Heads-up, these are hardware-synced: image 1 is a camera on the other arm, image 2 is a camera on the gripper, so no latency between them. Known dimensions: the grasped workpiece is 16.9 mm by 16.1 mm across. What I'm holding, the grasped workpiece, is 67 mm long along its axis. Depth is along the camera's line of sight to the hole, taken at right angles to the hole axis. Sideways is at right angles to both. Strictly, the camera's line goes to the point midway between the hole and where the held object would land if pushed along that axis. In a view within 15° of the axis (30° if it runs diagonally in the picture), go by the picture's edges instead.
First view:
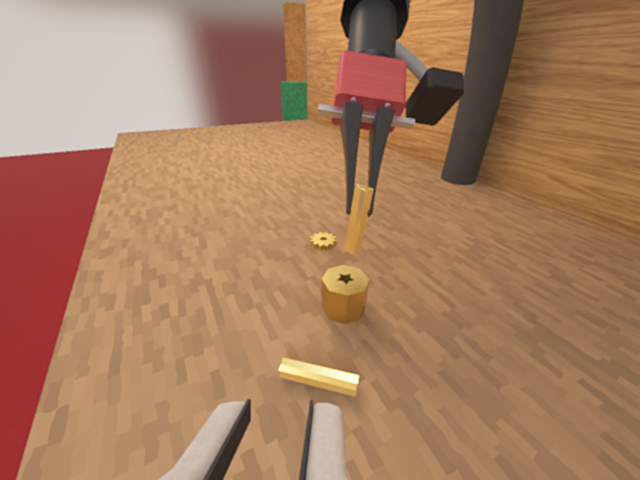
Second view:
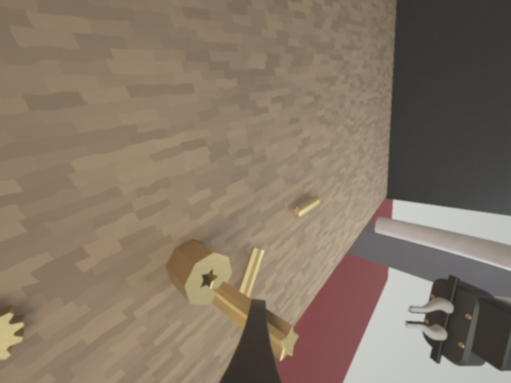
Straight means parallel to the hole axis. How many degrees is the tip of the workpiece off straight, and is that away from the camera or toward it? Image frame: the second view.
5°, away from the camera
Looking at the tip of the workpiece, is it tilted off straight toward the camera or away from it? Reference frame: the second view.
Away
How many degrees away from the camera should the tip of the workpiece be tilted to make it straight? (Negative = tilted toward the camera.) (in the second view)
-5°
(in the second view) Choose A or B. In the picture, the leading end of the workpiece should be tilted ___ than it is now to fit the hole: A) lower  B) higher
B
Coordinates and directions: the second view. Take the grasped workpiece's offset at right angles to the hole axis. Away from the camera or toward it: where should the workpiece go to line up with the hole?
Away from it
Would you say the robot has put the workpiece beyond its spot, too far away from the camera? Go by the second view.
No
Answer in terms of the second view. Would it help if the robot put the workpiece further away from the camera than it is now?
Yes
